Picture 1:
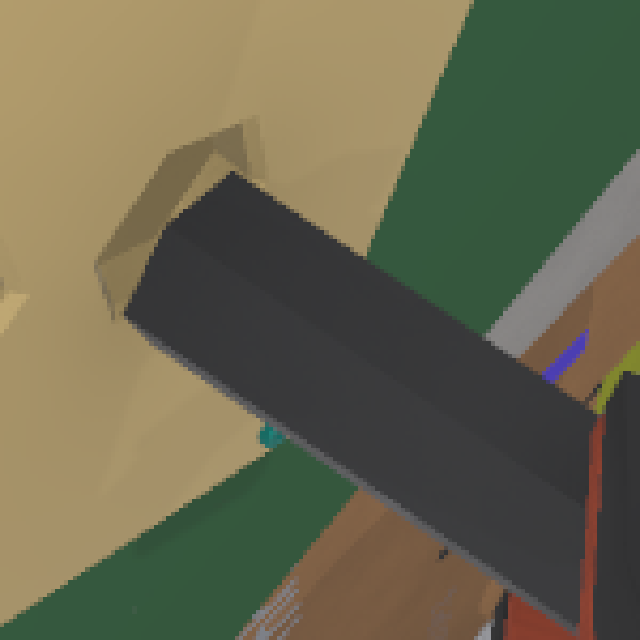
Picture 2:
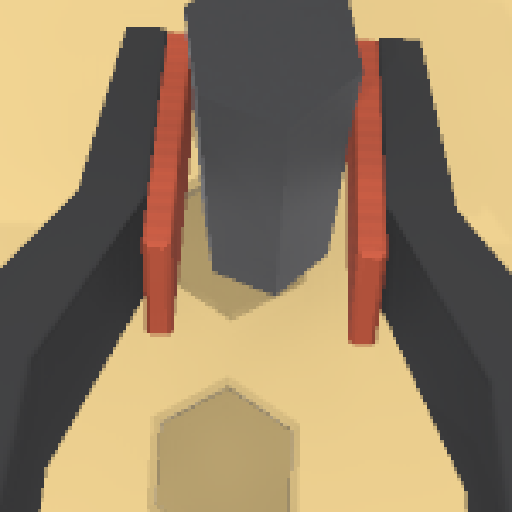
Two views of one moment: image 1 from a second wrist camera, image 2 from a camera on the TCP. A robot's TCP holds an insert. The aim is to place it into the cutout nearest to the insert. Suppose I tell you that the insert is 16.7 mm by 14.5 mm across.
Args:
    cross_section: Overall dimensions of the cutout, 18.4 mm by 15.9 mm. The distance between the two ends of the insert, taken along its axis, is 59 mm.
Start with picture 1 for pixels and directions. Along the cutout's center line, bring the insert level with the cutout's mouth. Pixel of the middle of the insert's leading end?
(181, 251)

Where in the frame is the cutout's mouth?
(185, 220)

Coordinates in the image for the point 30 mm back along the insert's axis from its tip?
(491, 462)

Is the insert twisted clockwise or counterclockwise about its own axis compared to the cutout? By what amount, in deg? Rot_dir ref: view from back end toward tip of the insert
Counterclockwise, 11.4°

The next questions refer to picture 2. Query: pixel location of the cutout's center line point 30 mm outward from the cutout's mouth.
(237, 186)

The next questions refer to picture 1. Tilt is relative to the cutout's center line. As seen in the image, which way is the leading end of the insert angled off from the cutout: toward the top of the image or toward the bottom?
bottom

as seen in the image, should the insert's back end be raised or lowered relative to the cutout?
it should be lowered.

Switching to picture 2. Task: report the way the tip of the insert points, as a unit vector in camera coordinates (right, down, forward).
[0.02, 0.44, 0.90]

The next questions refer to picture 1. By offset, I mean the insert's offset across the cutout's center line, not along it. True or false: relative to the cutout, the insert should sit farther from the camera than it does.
False

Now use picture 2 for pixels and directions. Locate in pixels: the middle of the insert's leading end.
(264, 230)

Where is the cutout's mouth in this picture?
(235, 236)

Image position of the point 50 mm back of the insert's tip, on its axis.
(270, 79)

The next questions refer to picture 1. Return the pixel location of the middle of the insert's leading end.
(189, 257)

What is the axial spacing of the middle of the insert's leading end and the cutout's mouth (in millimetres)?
1.0 mm

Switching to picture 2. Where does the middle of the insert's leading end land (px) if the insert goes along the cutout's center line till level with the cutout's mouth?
(264, 231)

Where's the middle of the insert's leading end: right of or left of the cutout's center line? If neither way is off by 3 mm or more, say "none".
Right

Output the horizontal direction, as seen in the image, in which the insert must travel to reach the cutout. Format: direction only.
left
